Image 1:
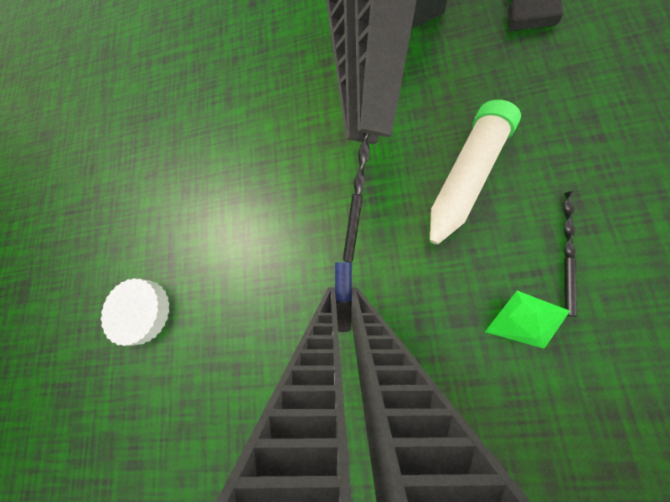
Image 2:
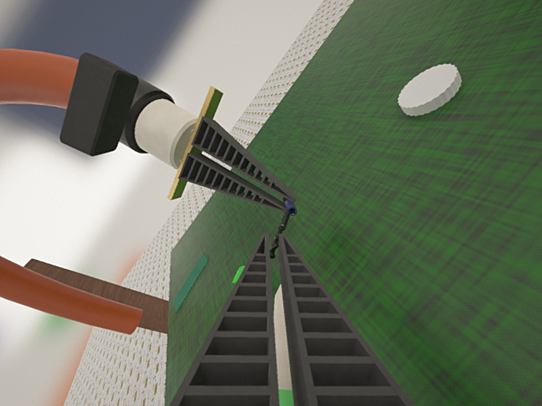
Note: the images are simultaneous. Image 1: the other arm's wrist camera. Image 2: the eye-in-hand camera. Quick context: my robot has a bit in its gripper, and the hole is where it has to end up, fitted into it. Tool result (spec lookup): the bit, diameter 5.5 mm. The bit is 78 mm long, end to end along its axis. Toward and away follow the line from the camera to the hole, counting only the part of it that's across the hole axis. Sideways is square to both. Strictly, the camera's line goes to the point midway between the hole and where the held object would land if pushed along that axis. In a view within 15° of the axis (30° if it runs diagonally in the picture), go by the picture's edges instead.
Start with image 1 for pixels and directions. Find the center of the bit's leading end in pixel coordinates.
(347, 261)
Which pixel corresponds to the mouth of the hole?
(343, 262)
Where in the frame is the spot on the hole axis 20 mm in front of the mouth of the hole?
(343, 225)
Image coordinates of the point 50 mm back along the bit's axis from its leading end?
(362, 163)
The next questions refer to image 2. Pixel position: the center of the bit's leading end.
(288, 211)
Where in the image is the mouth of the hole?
(292, 211)
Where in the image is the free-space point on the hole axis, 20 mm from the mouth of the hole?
(295, 220)
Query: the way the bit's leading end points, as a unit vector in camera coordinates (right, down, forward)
[0.22, -0.34, 0.92]
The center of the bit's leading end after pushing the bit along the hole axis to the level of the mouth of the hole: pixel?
(288, 211)
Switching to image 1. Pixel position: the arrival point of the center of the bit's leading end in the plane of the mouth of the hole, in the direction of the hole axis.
(347, 262)
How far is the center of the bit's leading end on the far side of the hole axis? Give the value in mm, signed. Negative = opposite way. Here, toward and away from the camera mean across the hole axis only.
-3.2
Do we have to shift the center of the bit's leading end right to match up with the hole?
no
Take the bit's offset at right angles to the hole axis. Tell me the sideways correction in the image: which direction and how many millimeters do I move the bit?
Left, 2.2 mm
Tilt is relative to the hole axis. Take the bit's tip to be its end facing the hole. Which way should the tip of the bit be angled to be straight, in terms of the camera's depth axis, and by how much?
Toward the camera, 14°
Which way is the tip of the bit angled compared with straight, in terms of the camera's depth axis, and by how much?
Away from the camera, 14°
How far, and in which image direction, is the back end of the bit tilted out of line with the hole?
8° to the right
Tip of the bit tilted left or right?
Left
